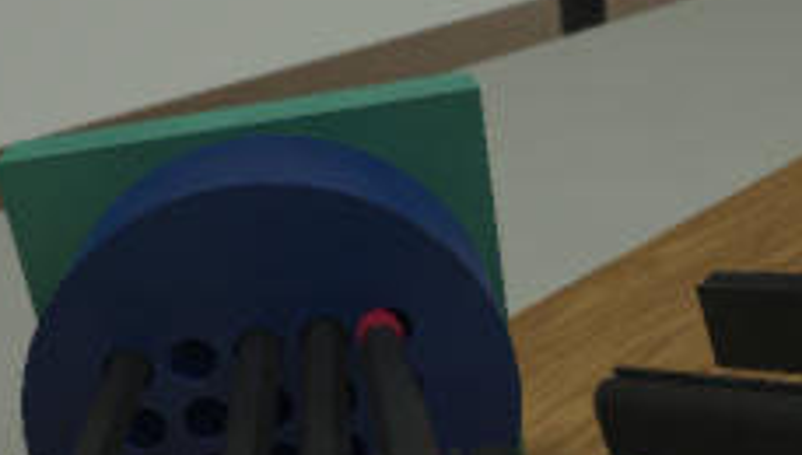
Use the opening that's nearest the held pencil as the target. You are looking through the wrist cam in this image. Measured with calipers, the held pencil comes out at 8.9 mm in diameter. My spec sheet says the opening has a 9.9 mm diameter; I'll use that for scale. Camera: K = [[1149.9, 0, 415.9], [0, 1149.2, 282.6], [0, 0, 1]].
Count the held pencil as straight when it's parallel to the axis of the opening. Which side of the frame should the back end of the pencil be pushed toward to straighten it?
Left
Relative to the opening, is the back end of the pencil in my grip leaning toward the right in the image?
Yes
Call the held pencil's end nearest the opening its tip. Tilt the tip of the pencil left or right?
Right
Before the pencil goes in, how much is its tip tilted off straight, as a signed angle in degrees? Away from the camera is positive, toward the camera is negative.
+9°
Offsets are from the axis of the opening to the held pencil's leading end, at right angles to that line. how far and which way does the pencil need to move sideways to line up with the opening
2.1 mm right
